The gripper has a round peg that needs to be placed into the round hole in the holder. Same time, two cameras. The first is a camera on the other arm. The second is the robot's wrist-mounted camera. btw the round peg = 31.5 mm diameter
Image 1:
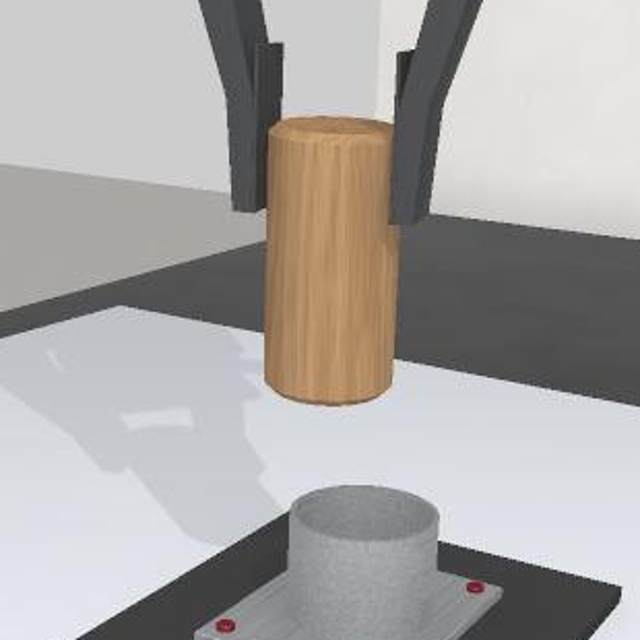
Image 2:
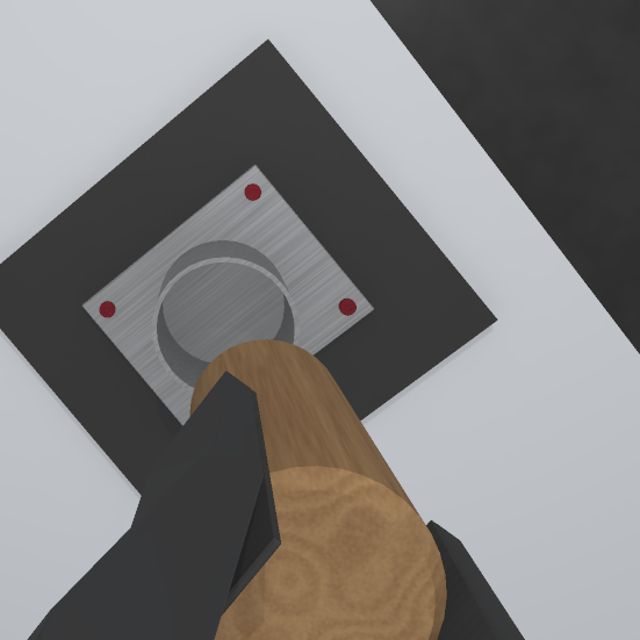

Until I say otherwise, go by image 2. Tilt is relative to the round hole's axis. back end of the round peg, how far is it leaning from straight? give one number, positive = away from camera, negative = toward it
-2°
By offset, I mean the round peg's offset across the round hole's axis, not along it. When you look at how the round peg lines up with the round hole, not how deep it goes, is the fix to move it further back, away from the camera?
No
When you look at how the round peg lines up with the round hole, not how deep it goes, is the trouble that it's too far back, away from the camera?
Yes
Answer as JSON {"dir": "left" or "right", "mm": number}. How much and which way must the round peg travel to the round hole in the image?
{"dir": "left", "mm": 6.4}
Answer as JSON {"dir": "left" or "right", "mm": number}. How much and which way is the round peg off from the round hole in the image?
{"dir": "right", "mm": 6.4}
